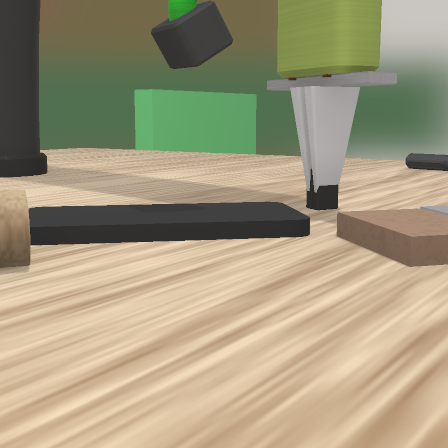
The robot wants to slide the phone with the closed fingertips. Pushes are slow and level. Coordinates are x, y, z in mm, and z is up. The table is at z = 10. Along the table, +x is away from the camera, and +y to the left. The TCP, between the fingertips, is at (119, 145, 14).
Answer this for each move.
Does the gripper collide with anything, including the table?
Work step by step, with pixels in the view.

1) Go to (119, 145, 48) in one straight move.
Path of the gripper's tip: (321, 208) to (323, 150)
Height above the table: 4 mm to 38 mm
Nothing is in the way.
Answer: No
